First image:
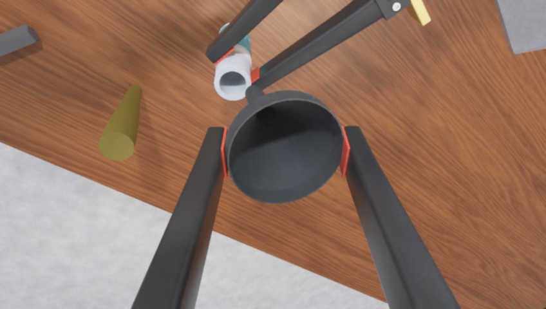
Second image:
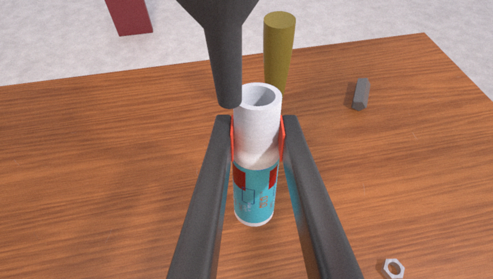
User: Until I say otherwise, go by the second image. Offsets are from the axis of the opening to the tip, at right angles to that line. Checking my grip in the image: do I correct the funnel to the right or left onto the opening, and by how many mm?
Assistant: Right, 13.1 mm
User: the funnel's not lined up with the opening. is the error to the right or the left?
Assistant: to the left
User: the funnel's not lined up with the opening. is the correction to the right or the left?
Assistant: to the right
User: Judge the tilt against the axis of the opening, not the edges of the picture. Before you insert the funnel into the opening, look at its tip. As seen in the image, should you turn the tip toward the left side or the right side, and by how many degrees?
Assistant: The left side, 2 degrees
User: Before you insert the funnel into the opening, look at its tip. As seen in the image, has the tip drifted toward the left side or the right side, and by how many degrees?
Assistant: The right side, 2 degrees
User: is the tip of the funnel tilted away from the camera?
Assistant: yes
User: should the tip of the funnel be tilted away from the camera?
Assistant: no
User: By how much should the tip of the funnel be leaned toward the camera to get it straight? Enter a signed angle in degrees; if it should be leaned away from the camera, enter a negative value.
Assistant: 11°
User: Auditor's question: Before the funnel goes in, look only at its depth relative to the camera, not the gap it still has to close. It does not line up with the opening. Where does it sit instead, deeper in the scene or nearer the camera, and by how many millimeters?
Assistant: Nearer the camera, 6.3 mm
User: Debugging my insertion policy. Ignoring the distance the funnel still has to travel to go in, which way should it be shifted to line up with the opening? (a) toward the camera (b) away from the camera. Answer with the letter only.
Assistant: b
